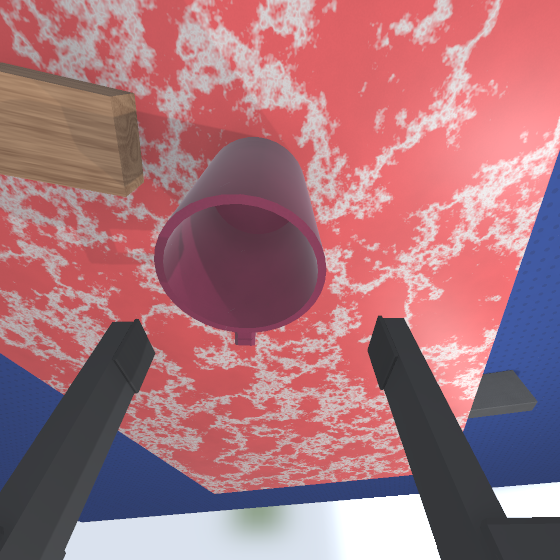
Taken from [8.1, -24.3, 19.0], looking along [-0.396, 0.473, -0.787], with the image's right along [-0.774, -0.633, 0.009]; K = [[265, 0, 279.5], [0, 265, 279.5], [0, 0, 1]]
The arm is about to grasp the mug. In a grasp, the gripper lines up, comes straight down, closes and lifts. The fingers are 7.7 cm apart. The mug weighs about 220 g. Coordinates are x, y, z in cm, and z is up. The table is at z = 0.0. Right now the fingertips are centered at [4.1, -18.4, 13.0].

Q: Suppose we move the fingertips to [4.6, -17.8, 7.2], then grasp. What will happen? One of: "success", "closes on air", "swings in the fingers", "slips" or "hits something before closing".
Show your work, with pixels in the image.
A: Open fingertips: [176, 250] and [325, 248]
Their height above the table: 7.2 cm
Way in: clear.
The fingers overlap it by 2.9 cm from their tips.
Width at the pads: 7.0 cm
Once gripped, the pads press on it head-on.
Weight: about 220 g
Center of mass: [251, 228], 0.3 cm horizontally from the middle of where it's gripped
The pads can hold that.
Answer: success

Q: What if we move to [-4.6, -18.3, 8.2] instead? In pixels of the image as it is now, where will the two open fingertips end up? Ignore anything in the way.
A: [313, 334] and [437, 332]

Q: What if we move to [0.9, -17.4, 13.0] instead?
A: [213, 381] and [401, 378]
